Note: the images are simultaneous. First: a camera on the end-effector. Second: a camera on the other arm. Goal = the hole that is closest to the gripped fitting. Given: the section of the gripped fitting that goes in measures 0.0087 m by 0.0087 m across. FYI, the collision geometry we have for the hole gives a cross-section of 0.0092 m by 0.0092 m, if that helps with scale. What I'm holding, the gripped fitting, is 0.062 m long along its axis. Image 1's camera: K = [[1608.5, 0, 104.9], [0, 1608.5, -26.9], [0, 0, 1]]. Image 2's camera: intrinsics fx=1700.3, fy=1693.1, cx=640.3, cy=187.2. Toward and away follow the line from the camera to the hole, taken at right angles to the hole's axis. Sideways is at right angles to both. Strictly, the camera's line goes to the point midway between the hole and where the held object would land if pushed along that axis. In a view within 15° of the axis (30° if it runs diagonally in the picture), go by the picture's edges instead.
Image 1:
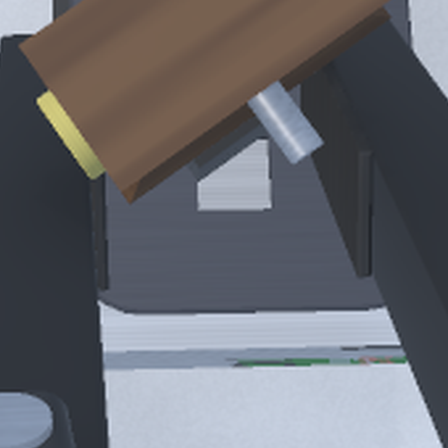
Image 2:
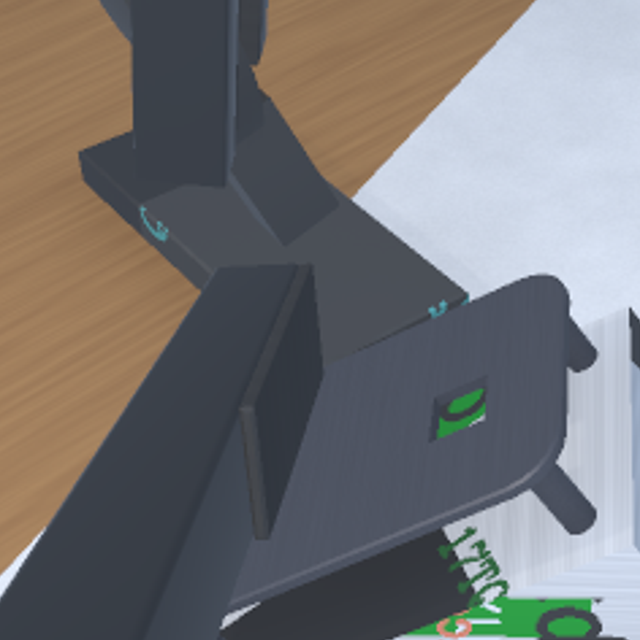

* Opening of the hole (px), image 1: (233, 172)
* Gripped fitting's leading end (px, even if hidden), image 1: (208, 121)
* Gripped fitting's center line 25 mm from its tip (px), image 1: (211, 89)
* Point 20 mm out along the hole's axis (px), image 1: (248, 132)
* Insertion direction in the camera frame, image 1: [-0.01, 0.34, 0.94]
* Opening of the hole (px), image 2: (458, 408)
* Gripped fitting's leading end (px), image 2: (298, 213)
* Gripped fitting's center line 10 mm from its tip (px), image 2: (260, 156)
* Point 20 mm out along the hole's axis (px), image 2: (378, 316)
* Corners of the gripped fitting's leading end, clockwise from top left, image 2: (259, 221), (311, 182), (339, 206), (285, 246)
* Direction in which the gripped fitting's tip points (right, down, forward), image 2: [0.35, 0.71, 0.61]
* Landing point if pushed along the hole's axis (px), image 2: (483, 427)
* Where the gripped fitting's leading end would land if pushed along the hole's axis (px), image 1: (184, 210)
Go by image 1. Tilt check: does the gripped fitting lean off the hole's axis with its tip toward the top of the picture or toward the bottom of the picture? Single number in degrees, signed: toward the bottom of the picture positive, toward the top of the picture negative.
-9
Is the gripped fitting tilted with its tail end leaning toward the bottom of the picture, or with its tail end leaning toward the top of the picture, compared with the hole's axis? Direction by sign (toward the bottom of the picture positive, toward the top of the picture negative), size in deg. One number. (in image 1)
9
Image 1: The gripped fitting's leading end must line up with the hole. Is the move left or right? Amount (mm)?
6.3 mm right
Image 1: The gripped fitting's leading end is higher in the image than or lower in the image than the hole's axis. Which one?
Lower
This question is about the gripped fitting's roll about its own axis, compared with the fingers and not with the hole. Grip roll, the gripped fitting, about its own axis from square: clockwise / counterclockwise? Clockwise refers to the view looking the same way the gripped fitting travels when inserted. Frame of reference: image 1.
Counterclockwise
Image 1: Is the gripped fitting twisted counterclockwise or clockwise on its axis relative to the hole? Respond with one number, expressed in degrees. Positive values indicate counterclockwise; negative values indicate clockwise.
34
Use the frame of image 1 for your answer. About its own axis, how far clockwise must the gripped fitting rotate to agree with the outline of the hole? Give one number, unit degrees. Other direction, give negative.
34
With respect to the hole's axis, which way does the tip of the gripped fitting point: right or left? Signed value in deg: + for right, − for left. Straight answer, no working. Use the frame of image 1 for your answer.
3
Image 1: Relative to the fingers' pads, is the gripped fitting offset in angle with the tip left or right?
Right
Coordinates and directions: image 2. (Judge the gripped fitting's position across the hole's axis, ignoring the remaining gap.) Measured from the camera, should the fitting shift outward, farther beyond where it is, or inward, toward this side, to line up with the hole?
Outward
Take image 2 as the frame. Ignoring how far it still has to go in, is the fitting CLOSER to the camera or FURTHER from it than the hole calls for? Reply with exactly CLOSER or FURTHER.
CLOSER
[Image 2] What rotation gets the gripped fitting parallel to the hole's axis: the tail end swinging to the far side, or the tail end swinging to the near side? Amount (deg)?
8° to the far side
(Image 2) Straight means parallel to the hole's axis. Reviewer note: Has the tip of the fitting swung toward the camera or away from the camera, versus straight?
The tip has swung 8° away from the camera.
